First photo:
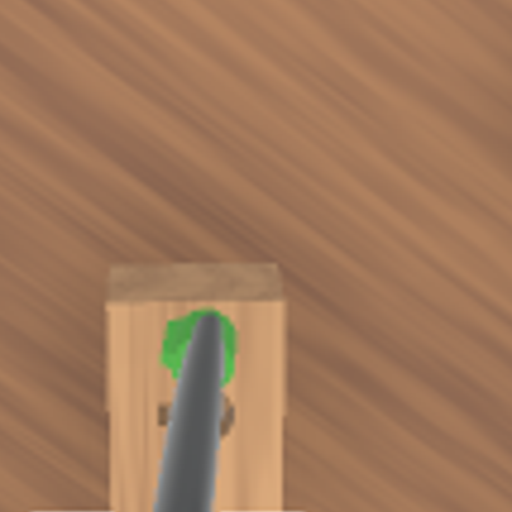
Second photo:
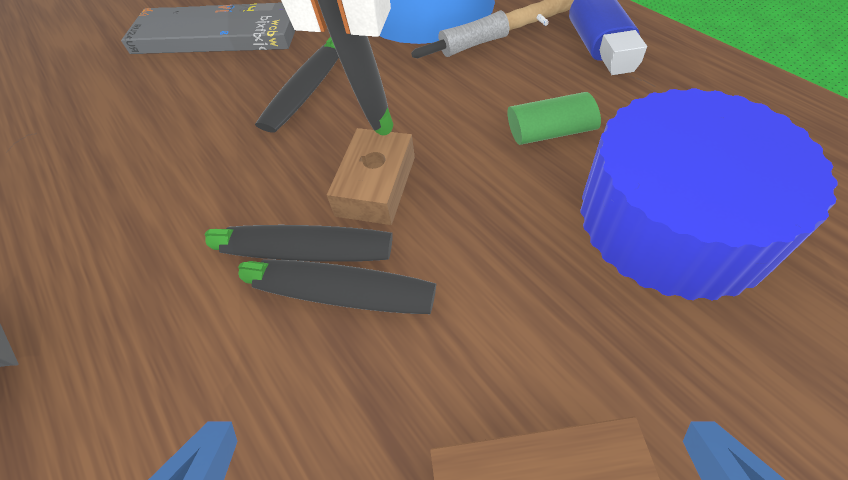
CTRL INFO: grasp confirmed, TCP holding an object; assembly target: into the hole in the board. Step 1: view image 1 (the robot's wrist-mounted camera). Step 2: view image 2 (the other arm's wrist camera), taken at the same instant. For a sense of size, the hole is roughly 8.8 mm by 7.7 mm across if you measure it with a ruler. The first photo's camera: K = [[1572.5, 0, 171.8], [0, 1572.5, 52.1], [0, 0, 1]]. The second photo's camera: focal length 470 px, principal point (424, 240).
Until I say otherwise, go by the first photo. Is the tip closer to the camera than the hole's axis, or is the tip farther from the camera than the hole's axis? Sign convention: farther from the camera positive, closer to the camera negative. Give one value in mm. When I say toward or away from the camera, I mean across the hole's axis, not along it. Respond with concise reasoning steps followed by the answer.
The first photo: tip at (207, 327), hole at (201, 415)
The second photo: tip at (384, 129), hole at (374, 160)
Let g be the gap along the axis, d the offset away from the first photo's camera, and s the offset to the right in the first photo
s ≈ 1.2 mm
In the first photo it looks -9.5 mm out along the axis: 0.46 g + 0.89 d - 0.01 s = -9.5
In the second photo it looks 9.2 mm out along the axis: 0.71 g - 0.64 d - 0.28 s = 9.2
Solving: g = 2.6 mm, d = -12.0 mm
Answer: -12.0
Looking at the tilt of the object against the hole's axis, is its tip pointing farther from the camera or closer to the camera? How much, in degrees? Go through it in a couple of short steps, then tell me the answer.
If it were straight, the object would be seen about 25° from end-on
It's seen about 31° from end-on
Its rear end leans 31 - 25 = 6° farther from the camera, so its tip points closer to the camera
Answer: Closer, 6°
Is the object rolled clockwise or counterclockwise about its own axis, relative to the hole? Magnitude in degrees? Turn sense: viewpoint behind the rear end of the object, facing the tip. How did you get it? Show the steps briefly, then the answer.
Across its tip, its midline runs from (181, 322) to (232, 332)
Matched to the hole, that would run from (181, 327) to (233, 328)
So it's rolled about 11° clockwise
Answer: Clockwise, 11°
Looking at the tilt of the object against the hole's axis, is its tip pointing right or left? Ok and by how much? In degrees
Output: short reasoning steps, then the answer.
Tip at (207, 327)
30 mm back along its center line: (185, 491)
If it were straight, that would be at (215, 462)
The difference has a component of 31.3 px left
At about 10.6 px/mm, that's 31.3 / 10.6 = 3.0 mm
Its rear end leans asin(3.0 / 30) = 6° that way, so its tip points right
Answer: Right, 6°
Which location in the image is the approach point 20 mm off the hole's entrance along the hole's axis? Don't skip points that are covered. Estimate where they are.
(205, 506)
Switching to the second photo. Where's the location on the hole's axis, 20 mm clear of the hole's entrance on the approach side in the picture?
(363, 113)
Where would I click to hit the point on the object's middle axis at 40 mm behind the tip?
(346, 28)
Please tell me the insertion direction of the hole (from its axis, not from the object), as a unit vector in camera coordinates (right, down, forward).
[0.07, 0.57, 0.82]
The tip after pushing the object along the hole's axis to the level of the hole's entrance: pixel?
(385, 135)
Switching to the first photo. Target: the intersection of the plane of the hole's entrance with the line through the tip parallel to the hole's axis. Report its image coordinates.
(206, 318)
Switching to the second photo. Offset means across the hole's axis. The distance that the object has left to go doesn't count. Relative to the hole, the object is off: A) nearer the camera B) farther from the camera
B
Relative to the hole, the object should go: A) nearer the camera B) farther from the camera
A
